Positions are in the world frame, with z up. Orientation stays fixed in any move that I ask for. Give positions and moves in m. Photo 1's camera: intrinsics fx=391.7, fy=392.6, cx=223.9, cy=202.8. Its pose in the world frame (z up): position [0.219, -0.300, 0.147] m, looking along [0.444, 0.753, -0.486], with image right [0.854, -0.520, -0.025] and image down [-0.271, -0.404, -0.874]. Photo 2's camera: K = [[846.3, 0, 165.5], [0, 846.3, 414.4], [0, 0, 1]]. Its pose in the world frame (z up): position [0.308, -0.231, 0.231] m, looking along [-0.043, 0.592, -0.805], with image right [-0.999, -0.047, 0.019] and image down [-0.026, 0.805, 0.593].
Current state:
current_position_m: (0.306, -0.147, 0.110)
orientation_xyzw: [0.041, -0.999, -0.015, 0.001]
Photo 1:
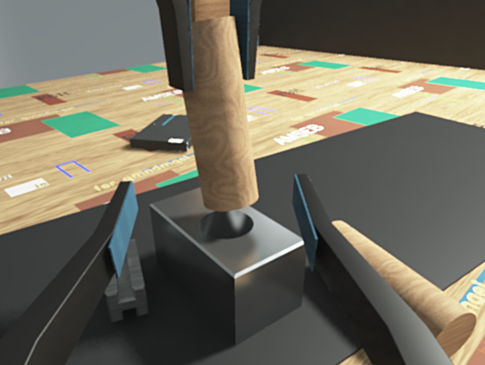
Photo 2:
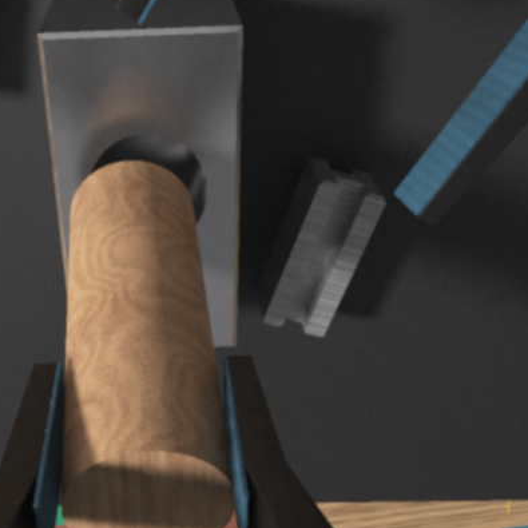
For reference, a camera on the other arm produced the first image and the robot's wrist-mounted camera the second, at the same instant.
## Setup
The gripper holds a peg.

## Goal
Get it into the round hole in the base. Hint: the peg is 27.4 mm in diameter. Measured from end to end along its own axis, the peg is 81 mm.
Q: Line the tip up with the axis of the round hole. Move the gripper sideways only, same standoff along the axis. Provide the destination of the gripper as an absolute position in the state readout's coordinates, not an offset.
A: (0.303, -0.148, 0.110)

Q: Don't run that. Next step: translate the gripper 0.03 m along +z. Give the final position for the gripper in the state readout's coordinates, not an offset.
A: (0.306, -0.147, 0.140)
